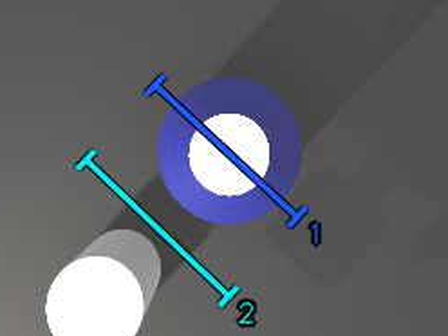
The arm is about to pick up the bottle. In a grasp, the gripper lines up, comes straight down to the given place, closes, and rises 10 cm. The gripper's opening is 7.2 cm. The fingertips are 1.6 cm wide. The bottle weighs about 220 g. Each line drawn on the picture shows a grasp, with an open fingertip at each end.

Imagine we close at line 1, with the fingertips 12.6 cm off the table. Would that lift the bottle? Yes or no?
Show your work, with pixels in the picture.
Open fingertips: (155, 84) and (297, 217)
Way in: clear.
The fingers overlap it by 2.3 cm from their tips.
Width at the pads: 2.8 cm
Once gripped, the pads press on it head-on.
Weight: about 220 g
Center of mass: (229, 146), 0.1 cm horizontally from the middle of where it's gripped
The pads can hold that.
Answer: Yes
